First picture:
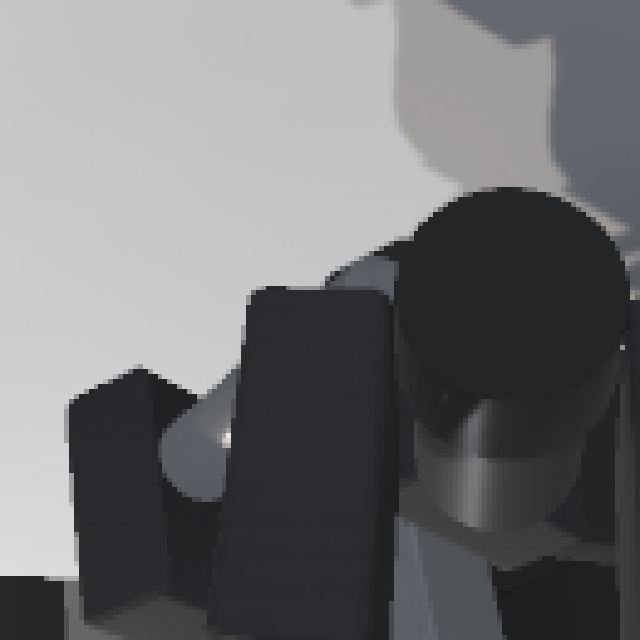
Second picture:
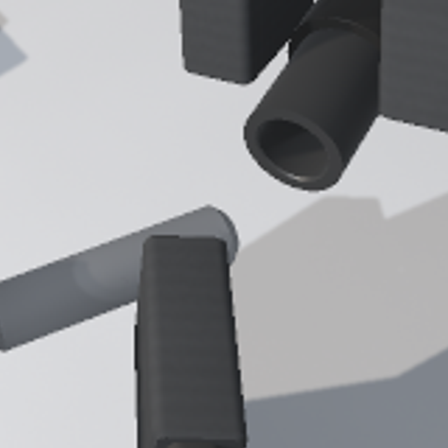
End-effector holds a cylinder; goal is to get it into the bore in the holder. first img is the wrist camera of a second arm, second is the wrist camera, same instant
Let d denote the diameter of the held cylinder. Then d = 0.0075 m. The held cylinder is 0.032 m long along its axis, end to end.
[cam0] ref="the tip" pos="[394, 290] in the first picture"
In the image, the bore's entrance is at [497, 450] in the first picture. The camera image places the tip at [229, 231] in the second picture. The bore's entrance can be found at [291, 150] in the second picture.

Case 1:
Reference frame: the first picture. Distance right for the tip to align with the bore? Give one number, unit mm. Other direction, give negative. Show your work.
Tip at [394, 290], bore at [497, 450]
Gap along the axis ≈ 2.8 mm
Pushed straight in, it lands at [394, 273]
Its miss has a component of 110.4 px left
Scale that way ≈ 13.54 px/mm
Offset = 110.4 / 13.54 = 8.2 mm
Answer: 8.2
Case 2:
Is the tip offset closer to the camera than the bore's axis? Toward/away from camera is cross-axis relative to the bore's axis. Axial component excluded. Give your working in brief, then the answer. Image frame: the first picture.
The first picture: tip at [394, 290], bore at [497, 450]
The second picture: tip at [229, 231], bore at [291, 150]
Let g be the gap along the axis, d the offset away from the first picture's camera, and s the offset to the right in the first picture
s ≈ -8.2 mm
In the first picture it looks -10.9 mm out along the axis: 0.41 g - 0.91 d - 0.06 s = -10.9
In the second picture it looks 12.3 mm out along the axis: 0.77 g + 0.57 d - 0.29 s = 12.3
Solving: g = 2.7 mm, d = 13.7 mm
Answer: No
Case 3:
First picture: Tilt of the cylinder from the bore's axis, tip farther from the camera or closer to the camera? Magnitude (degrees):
Farther, 8°
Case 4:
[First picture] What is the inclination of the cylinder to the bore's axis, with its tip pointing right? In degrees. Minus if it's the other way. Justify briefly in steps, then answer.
Tip at [394, 290]
30 mm back along its center line: [201, 456]
If it were straight, that would be at [393, 453]
The difference has a component of 187.1 px left
At about 11.5 px/mm, that's 187.1 / 11.5 = 16.3 mm
Its back end leans asin(16.3 / 30) = 33° that way, so its tip points right
Answer: 33
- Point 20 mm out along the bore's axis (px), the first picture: [486, 556]
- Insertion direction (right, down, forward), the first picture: [0.02, -0.64, -0.77]
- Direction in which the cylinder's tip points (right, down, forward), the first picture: [0.56, -0.60, -0.57]
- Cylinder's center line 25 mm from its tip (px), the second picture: [37, 302]
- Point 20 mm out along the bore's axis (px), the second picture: [208, 277]
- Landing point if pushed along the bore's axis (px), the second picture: [239, 215]
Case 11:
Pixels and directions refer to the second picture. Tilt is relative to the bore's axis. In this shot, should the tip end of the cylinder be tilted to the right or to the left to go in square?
It should be tilted to the left.
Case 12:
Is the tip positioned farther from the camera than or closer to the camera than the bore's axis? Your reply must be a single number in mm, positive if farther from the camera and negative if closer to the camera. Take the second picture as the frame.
16.0
